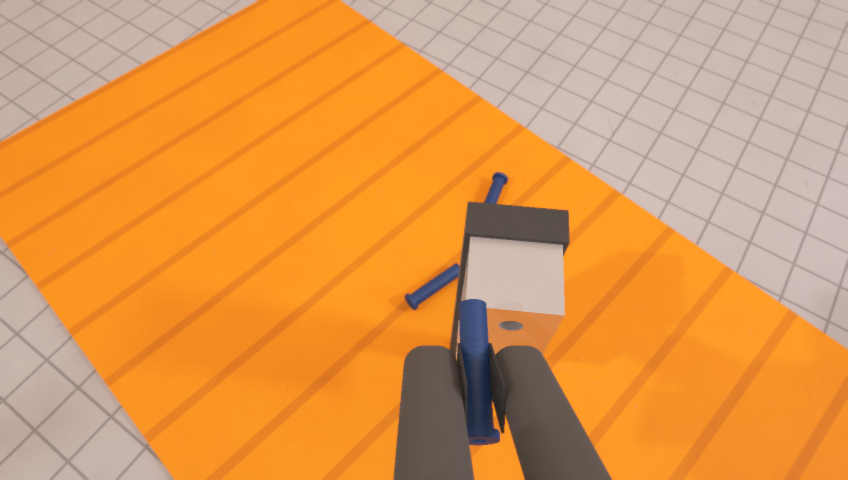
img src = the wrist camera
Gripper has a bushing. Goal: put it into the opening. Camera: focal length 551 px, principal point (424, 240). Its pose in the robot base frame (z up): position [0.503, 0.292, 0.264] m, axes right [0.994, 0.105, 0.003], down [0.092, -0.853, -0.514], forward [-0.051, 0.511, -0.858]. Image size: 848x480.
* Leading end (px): (472, 304)
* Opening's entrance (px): (511, 325)
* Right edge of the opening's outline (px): (523, 326)
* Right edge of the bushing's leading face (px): (486, 304)
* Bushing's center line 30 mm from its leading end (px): (478, 427)
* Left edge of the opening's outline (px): (498, 325)
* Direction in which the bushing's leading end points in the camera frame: [0.00, -0.86, 0.52]
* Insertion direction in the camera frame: [0.10, -0.85, 0.51]
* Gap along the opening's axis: 5.9 mm
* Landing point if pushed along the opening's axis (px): (473, 283)
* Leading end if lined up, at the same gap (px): (510, 344)

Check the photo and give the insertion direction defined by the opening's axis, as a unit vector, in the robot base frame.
[0.00, 1.00, 0.00]

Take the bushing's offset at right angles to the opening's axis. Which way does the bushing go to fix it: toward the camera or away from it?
Away from the camera, 26.2 mm.

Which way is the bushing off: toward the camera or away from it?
Toward the camera, 26.2 mm.

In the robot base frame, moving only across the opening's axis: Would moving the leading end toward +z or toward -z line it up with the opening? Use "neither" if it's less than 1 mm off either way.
-z

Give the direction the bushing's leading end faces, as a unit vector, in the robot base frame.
[-0.10, 0.99, 0.00]

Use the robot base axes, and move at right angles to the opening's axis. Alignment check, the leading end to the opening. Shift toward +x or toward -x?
+x

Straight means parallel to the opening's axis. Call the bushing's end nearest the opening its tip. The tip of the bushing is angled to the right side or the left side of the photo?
It is angled to the left side.

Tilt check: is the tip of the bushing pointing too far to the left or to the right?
left
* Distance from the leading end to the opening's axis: 28.2 mm
